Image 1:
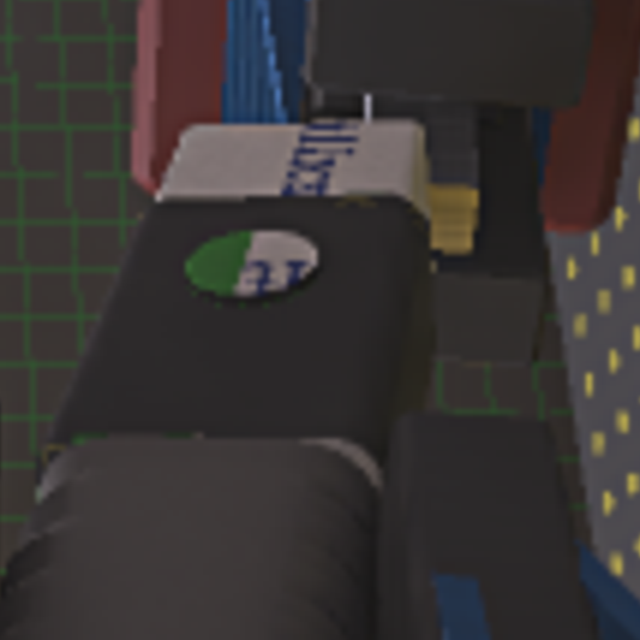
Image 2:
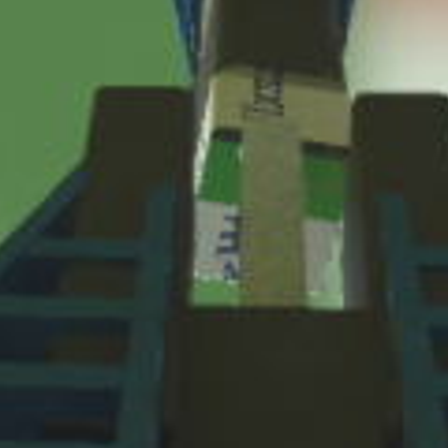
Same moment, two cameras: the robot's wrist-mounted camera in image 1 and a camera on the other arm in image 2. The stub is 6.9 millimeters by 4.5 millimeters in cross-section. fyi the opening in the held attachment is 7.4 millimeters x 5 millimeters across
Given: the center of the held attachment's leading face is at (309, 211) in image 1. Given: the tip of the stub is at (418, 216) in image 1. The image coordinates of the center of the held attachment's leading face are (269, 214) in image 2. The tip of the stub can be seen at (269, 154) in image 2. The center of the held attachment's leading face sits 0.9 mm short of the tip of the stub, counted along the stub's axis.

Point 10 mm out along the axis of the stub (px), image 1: (419, 296)
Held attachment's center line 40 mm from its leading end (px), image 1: (194, 602)
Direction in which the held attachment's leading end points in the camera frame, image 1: [0.20, -0.52, 0.83]
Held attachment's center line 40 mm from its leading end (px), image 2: (262, 18)
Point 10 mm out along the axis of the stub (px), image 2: (268, 87)
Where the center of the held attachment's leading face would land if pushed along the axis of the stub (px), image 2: (269, 221)
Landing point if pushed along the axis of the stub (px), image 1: (310, 204)
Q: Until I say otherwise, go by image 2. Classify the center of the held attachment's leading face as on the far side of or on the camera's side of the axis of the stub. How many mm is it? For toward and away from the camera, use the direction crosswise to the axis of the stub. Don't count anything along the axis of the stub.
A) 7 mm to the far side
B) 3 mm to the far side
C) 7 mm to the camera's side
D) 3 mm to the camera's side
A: A
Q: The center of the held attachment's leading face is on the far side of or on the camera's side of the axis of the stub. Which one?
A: Far side
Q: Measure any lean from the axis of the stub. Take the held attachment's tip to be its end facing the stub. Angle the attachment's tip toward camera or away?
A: away
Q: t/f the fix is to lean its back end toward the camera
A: true
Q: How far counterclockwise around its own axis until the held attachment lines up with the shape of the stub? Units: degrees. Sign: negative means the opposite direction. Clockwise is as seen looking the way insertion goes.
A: -9.5
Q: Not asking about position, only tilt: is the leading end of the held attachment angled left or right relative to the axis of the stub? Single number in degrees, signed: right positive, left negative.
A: 0.7
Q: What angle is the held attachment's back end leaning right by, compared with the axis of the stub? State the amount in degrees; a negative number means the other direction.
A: -0.7
